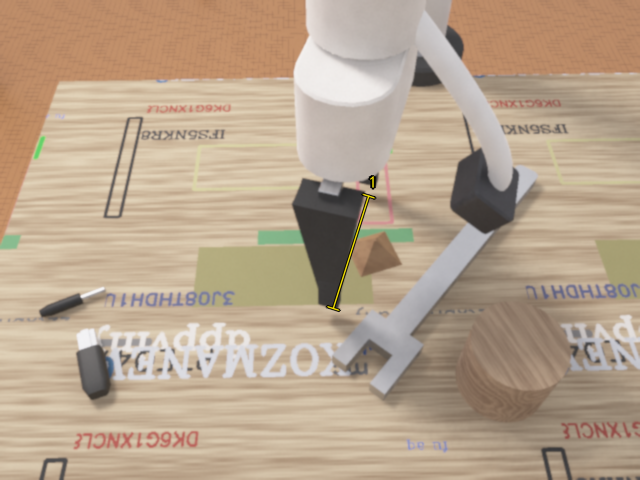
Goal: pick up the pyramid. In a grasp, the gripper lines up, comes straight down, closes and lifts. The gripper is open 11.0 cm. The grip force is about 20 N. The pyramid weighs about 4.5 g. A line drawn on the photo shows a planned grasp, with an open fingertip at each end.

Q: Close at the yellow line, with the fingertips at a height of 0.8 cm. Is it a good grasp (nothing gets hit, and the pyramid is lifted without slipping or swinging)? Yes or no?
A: No
